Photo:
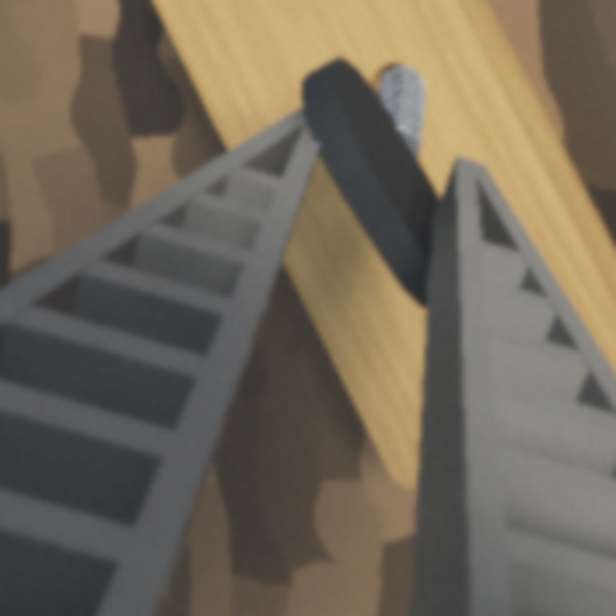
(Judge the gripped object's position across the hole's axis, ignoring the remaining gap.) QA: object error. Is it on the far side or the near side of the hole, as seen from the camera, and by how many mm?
Near side, 5.6 mm

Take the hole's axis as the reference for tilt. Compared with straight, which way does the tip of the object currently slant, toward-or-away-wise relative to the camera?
Away from the camera

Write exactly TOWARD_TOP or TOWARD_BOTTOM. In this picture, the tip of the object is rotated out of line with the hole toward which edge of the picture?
TOWARD_TOP

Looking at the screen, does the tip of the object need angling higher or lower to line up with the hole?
Lower
